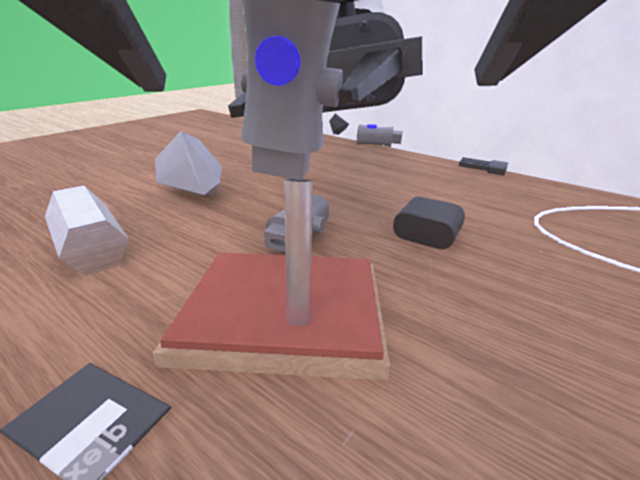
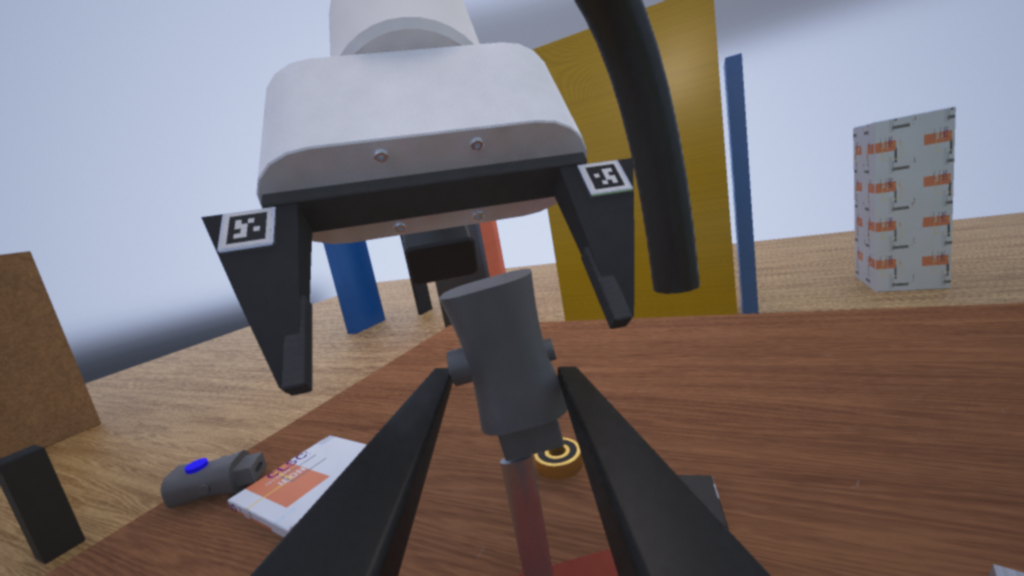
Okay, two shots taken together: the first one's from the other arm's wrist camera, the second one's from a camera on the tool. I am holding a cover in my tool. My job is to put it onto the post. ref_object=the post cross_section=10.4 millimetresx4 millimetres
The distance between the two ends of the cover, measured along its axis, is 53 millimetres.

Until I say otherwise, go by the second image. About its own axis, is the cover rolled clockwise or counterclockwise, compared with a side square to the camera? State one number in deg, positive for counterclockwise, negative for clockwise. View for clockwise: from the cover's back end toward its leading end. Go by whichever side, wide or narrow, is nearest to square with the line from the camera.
-6
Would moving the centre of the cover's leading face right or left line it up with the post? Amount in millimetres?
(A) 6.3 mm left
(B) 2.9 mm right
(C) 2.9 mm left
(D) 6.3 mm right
A
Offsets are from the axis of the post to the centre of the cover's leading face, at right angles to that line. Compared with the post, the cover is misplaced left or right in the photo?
Right
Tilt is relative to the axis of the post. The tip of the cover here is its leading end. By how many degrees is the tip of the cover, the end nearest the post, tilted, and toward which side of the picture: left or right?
6° to the right
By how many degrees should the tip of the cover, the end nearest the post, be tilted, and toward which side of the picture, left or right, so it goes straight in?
6° to the left
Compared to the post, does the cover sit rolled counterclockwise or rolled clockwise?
clockwise
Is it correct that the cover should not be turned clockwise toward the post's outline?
Yes
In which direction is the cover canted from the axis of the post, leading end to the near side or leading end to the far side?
near side
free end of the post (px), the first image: [298, 180]
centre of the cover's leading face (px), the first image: [281, 170]
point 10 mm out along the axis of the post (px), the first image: [298, 152]
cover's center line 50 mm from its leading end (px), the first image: [290, 8]
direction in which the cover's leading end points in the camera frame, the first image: [-0.11, 0.84, 0.53]
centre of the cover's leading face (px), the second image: [533, 443]
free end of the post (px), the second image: [516, 458]
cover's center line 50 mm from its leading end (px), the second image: [488, 292]
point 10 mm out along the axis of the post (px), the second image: [510, 431]
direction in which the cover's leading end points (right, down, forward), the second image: [0.28, 0.95, 0.16]
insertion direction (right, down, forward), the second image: [0.17, 0.94, 0.28]
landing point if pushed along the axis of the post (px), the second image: [535, 453]
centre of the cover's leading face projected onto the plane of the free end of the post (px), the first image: [281, 179]
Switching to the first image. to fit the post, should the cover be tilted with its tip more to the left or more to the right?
right
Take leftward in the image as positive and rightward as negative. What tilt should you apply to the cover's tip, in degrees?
-4°
